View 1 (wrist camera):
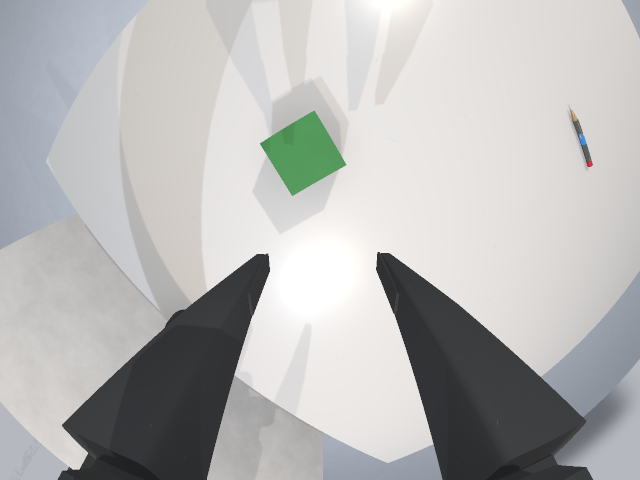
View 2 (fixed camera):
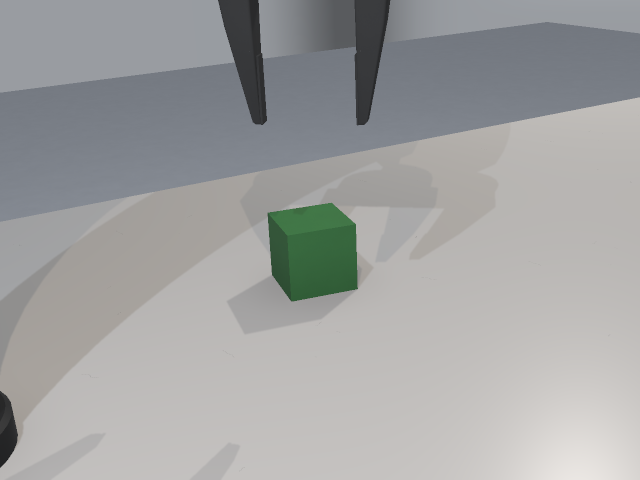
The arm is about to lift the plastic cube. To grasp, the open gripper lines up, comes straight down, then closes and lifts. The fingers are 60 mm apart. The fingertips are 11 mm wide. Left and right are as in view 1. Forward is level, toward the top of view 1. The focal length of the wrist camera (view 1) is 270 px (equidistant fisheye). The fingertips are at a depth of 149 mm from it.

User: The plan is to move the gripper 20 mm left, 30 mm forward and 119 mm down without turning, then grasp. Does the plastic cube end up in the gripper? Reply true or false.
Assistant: false

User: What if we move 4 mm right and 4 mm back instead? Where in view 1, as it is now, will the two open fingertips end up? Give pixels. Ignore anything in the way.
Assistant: (276, 268) and (382, 267)

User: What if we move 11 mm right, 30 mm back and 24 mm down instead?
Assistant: (294, 287) and (381, 285)

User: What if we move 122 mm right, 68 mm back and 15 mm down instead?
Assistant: (442, 332) and (502, 323)

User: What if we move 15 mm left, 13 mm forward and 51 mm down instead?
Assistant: (260, 215) and (343, 214)
